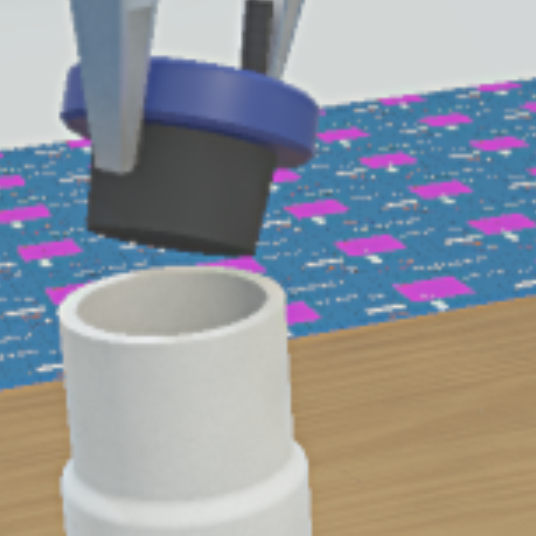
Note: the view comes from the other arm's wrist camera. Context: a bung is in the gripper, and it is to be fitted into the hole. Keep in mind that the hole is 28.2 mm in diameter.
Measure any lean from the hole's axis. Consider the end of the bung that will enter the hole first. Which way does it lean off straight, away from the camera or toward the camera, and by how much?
Toward the camera, 23°
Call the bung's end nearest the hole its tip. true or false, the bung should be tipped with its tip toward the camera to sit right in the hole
false
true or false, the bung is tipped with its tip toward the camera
true
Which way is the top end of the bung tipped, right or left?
It's tipped right.
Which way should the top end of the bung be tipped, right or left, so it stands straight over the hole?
It should be tipped left.
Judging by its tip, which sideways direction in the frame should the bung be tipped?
Right
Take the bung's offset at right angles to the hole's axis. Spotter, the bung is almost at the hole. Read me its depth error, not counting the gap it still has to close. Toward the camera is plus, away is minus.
-4.2 mm
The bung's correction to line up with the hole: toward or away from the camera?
Toward
